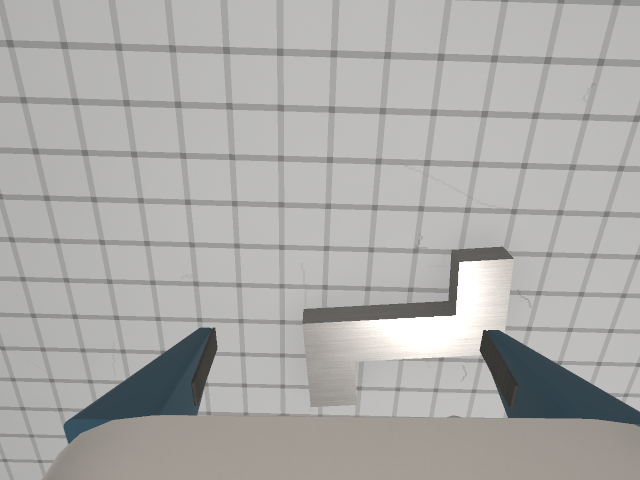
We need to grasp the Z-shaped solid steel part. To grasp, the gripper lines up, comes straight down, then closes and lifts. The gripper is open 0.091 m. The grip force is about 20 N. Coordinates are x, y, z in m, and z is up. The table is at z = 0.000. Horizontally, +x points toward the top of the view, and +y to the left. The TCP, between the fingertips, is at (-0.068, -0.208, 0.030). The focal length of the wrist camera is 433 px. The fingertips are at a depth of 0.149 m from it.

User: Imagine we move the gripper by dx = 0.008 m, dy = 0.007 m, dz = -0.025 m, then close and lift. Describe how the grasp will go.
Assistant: A finger hits the Z-shaped solid steel part on the way in.
